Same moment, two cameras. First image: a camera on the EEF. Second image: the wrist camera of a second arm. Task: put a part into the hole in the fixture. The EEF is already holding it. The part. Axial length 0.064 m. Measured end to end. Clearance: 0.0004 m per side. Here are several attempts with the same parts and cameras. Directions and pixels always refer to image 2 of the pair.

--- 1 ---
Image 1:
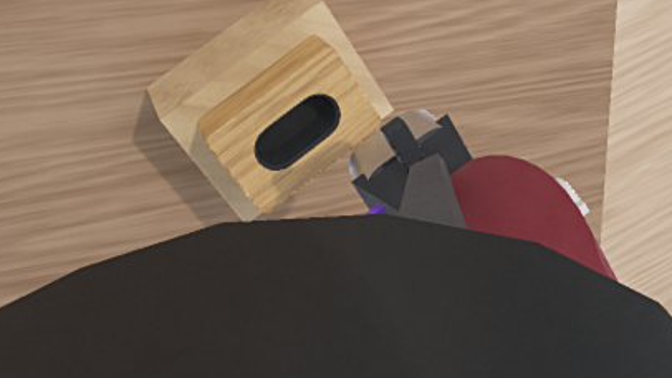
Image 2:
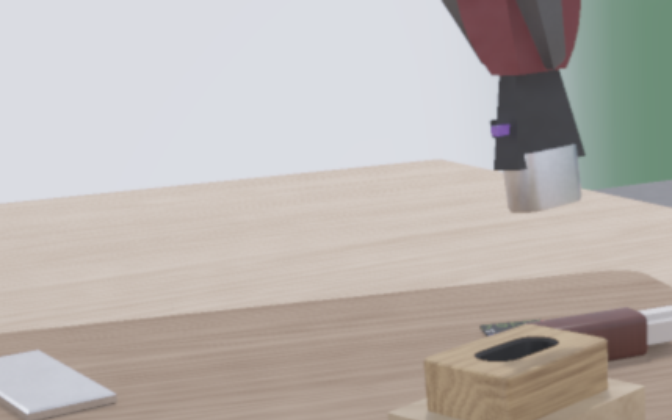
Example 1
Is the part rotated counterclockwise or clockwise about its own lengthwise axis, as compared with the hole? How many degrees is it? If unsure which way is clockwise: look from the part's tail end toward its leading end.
Clockwise, 2°
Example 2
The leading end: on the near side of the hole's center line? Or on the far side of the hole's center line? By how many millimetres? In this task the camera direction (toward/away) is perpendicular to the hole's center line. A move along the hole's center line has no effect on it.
Far side, 9.7 mm
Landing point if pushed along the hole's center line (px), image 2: (551, 335)

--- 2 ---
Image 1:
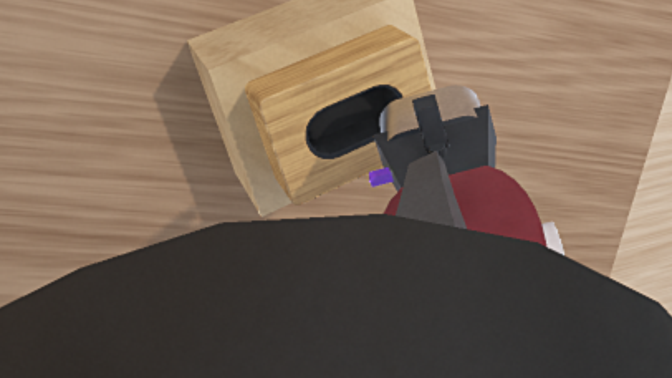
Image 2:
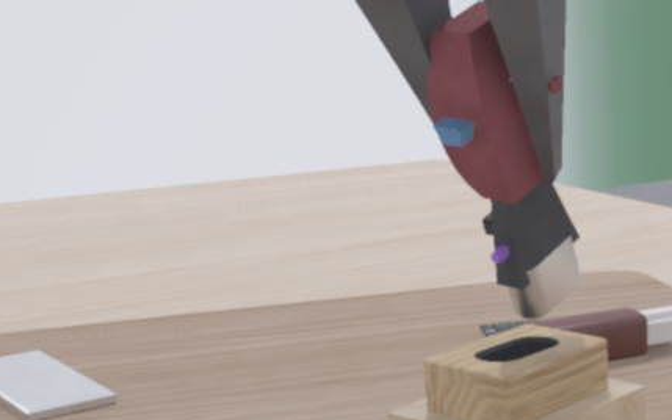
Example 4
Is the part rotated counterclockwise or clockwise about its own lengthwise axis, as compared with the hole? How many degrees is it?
Counterclockwise, 2°
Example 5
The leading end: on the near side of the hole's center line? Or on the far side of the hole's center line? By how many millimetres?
Far side, 9.5 mm
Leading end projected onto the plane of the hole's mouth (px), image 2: (550, 335)

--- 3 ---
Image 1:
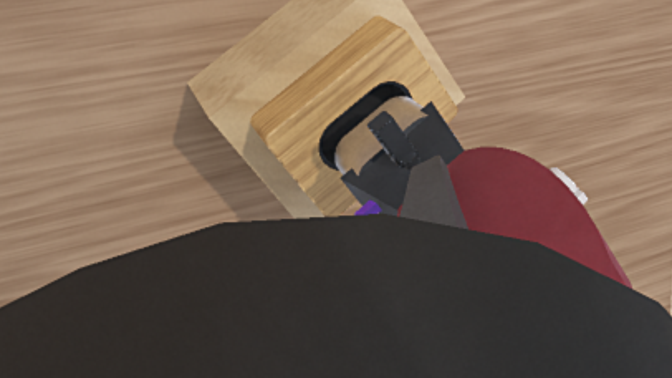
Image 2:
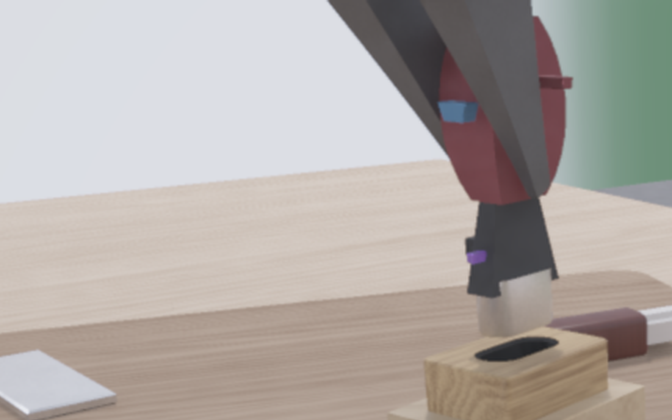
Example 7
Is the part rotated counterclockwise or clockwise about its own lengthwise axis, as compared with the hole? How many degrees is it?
0°
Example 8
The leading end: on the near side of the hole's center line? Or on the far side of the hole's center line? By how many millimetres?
0.0 mm
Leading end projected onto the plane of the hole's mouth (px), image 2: (517, 348)
